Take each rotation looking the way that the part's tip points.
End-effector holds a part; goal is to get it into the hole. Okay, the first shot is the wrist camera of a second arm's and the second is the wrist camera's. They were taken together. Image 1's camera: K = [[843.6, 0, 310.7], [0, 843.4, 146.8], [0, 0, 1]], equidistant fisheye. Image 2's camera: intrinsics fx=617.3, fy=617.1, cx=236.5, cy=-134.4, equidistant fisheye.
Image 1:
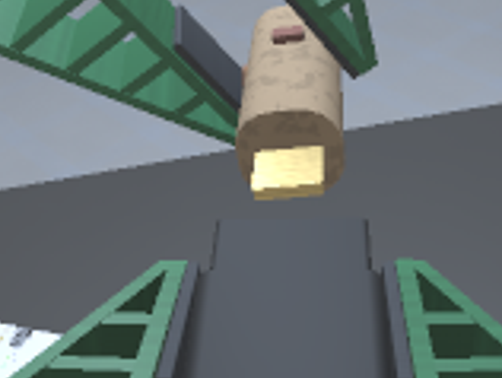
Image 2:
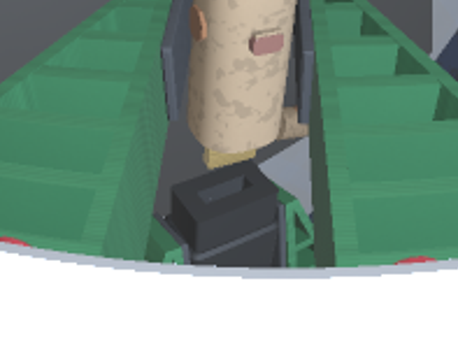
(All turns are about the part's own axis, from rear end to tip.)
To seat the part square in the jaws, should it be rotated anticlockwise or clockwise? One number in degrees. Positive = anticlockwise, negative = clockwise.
-29
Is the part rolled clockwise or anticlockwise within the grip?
Anticlockwise
